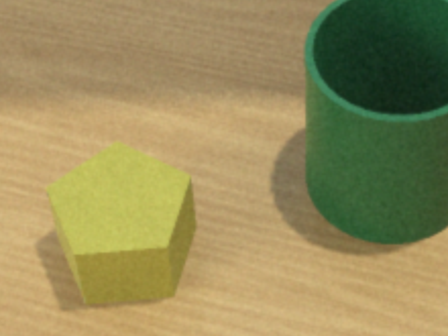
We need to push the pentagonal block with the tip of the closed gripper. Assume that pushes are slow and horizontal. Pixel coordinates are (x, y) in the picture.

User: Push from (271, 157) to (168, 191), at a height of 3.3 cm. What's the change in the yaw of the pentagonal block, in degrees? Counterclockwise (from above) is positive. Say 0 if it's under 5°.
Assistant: 0
